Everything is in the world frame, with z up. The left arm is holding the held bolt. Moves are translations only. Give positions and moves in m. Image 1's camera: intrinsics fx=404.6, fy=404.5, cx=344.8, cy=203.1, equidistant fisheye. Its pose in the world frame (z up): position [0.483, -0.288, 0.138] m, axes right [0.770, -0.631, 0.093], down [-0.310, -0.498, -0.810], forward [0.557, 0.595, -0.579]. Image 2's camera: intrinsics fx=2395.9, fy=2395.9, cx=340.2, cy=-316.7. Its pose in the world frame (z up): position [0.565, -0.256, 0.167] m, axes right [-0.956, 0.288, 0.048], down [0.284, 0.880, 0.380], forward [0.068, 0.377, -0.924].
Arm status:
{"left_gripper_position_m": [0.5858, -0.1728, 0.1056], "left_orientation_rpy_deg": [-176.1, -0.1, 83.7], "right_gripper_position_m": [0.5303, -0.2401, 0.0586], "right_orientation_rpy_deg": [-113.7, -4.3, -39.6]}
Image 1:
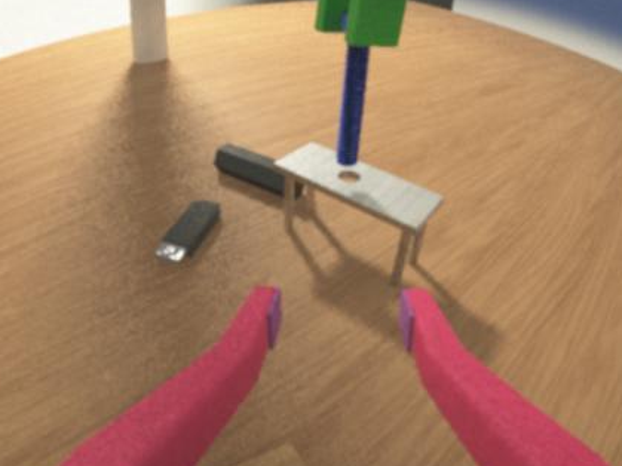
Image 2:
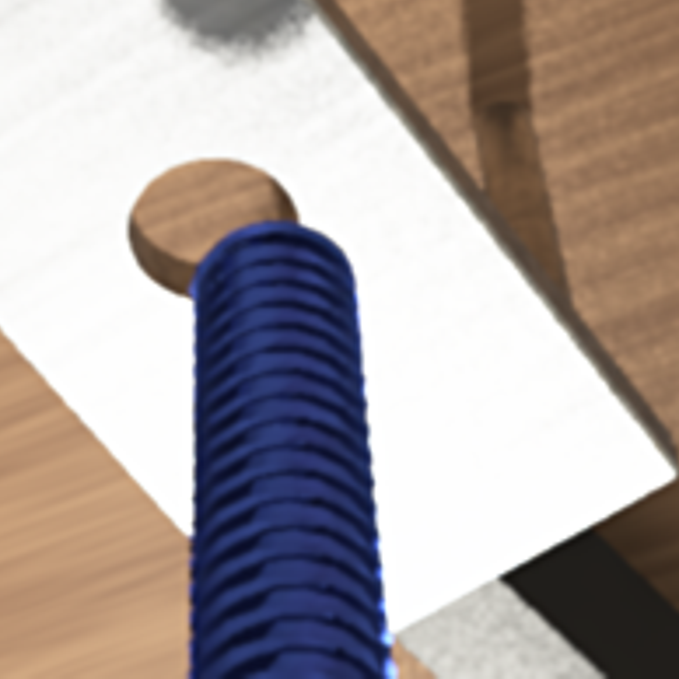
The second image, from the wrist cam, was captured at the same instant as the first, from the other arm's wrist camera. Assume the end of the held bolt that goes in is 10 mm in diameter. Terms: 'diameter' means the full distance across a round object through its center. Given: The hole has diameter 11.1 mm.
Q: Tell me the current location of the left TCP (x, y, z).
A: [0.5858, -0.1728, 0.1056]
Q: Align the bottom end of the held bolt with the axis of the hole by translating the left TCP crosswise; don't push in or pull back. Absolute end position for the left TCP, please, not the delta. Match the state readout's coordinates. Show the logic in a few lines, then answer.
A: Now at [0.5858, -0.1728, 0.1056]
Move by [0.0045, 0.0021, 0.0000]
x: 0.5858 + 0.0045 = 0.5903
y: -0.1728 + 0.0021 = -0.1707
z: 0.1056 + 0.0000 = 0.1056
Answer: [0.5903, -0.1707, 0.1056]
